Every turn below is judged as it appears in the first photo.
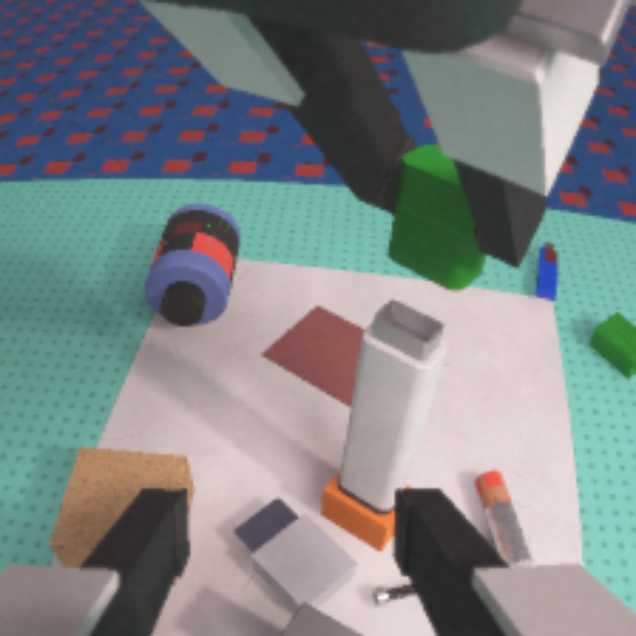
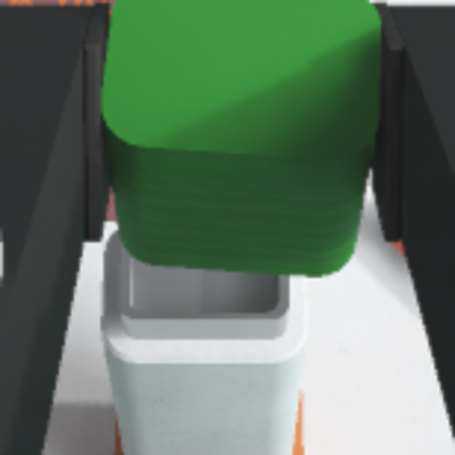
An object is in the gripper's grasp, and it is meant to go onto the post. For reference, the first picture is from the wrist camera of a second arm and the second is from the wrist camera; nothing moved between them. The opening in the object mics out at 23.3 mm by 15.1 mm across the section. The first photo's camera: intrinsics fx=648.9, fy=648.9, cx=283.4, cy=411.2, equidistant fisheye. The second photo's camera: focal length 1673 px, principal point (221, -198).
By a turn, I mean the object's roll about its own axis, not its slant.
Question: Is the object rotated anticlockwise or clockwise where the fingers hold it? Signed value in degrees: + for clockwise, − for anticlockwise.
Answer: 4.3

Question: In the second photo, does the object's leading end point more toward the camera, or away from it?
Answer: away

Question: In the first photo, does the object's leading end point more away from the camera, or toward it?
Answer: away
